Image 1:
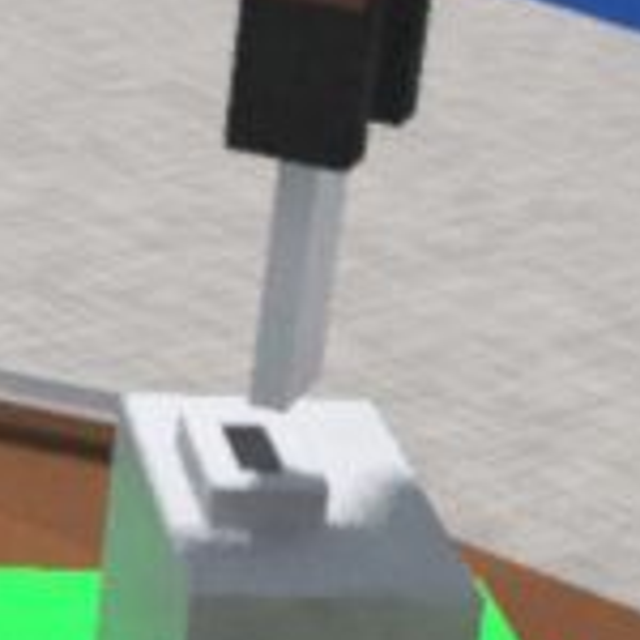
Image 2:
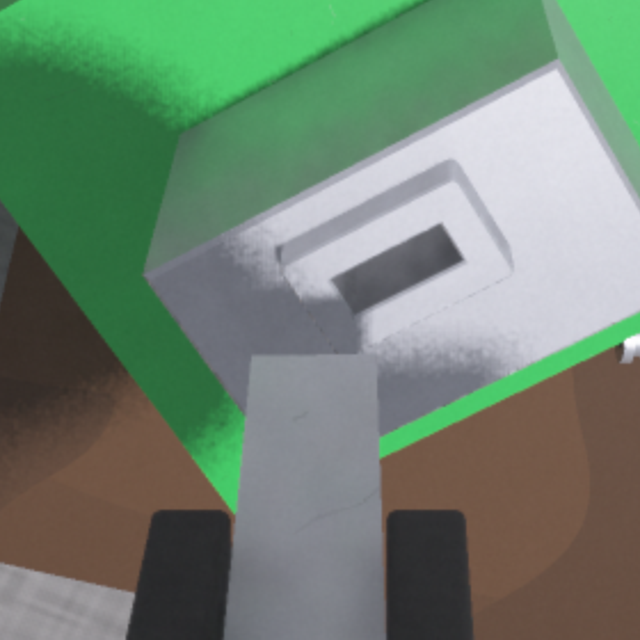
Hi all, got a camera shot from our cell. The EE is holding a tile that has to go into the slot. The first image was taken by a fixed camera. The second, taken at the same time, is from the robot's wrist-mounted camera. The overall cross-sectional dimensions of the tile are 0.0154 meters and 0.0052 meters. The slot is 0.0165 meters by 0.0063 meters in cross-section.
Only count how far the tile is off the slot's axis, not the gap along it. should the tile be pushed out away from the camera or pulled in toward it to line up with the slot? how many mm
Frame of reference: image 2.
pulled in toward the camera, 7 mm

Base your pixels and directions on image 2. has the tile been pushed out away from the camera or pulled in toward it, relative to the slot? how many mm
pushed out away from the camera, 7 mm

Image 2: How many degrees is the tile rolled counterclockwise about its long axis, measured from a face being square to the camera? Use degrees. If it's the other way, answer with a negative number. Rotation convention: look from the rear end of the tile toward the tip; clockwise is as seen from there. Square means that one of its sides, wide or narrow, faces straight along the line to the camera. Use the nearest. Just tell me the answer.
2.5

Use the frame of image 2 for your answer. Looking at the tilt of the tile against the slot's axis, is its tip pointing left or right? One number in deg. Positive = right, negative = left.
-1.0

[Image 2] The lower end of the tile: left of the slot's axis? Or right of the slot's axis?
Left

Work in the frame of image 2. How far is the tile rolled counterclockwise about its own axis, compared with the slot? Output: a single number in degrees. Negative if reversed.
-29.8

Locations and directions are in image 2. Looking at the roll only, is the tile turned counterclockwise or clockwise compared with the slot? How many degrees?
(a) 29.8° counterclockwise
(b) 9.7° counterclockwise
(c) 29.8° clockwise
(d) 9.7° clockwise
c

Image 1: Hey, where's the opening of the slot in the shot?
(253, 446)

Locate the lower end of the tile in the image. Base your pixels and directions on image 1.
(285, 392)

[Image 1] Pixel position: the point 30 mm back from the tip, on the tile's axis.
(313, 174)

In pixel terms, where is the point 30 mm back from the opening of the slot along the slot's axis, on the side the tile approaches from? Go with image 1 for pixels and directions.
(278, 240)

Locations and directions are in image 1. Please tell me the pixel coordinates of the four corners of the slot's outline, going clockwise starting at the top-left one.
(220, 421), (263, 423), (287, 472), (241, 470)

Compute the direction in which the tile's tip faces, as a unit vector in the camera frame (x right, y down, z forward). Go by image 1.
[-0.12, 0.96, 0.25]

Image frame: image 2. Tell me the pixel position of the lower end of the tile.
(314, 371)

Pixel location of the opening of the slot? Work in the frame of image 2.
(397, 271)

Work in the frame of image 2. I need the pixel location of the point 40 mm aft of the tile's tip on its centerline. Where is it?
(307, 598)

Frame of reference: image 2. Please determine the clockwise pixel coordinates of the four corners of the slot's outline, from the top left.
(330, 280), (440, 225), (463, 261), (354, 316)

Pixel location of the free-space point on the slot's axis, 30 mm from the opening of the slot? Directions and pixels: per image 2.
(400, 407)

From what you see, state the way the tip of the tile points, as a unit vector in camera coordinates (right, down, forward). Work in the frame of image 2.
[-0.03, -0.36, 0.93]

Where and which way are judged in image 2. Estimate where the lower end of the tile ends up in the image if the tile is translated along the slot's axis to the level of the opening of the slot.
(317, 314)

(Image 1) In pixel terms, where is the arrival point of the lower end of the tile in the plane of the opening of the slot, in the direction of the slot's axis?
(273, 484)

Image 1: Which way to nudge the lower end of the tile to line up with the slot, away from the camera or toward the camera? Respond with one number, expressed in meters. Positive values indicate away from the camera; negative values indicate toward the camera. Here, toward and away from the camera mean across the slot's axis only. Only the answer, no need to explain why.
0.012
